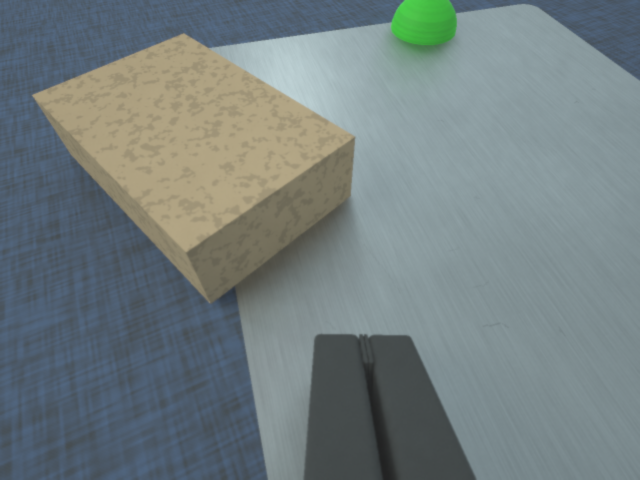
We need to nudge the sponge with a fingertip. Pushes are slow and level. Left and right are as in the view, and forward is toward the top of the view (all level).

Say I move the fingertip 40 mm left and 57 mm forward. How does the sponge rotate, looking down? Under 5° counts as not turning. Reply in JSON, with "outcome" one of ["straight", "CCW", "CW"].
{"outcome": "straight"}

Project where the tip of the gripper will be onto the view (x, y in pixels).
[242, 215]

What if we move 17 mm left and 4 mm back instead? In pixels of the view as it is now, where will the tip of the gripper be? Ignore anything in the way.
[297, 390]

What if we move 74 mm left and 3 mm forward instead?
[95, 365]
